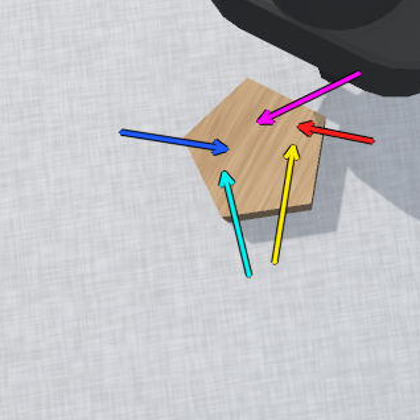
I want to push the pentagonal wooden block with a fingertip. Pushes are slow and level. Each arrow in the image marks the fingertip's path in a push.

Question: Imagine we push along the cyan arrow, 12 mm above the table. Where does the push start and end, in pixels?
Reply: From [249, 275] to [224, 173]

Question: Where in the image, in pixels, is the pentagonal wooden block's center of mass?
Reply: [260, 155]

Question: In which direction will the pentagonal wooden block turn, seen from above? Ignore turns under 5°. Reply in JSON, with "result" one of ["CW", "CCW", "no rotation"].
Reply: {"result": "CW"}
